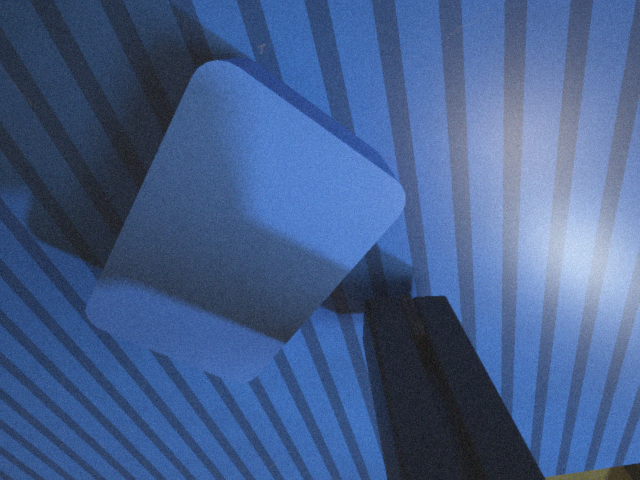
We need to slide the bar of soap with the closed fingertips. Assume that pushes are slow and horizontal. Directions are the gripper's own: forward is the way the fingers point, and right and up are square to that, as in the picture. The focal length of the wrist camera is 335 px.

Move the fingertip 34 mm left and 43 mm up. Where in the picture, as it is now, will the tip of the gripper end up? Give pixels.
[296, 209]

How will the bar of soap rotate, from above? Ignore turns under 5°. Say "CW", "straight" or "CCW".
CCW

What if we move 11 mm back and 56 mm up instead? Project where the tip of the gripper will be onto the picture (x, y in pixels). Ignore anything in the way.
[434, 174]

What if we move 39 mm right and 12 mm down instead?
[502, 338]
